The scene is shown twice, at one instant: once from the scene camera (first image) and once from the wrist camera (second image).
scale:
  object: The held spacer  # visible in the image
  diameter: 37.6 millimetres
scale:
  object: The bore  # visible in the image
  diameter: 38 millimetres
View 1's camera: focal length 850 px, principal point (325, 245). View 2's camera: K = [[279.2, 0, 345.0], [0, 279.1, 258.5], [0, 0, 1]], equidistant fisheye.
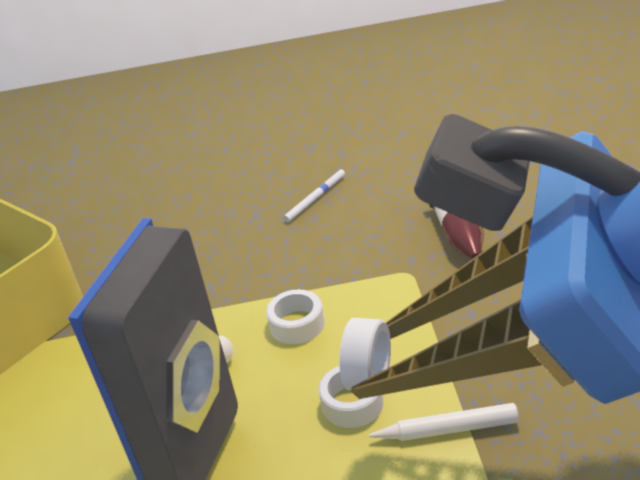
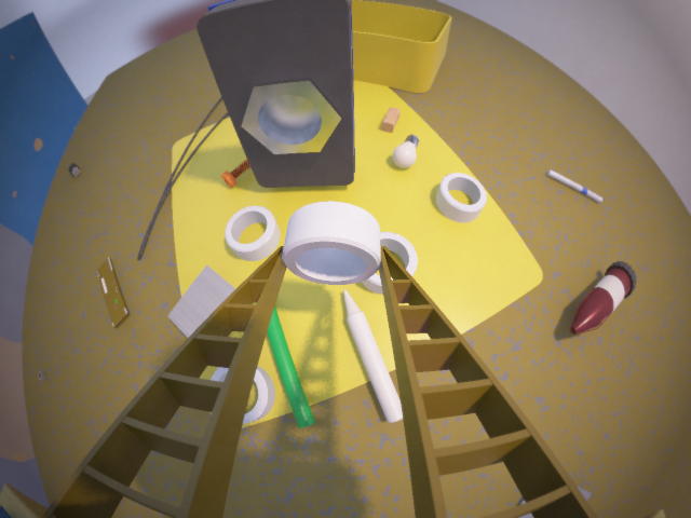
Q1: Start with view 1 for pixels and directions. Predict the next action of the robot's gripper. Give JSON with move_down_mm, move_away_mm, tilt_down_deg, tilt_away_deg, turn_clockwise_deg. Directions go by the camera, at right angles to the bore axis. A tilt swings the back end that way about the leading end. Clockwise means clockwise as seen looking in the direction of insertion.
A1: {"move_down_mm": 22.0, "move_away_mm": -19.8, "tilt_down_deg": 1, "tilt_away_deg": 4, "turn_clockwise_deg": 0}
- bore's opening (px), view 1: (197, 377)
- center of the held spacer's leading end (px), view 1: (351, 353)
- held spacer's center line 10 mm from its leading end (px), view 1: (370, 355)
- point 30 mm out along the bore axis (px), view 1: (250, 384)
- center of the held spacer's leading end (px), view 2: (333, 231)
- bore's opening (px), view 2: (289, 121)
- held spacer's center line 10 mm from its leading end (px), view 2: (331, 252)
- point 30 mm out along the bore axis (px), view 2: (280, 155)
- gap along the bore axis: 76 mm
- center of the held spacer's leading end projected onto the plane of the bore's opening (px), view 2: (340, 118)
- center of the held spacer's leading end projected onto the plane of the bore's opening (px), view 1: (219, 338)
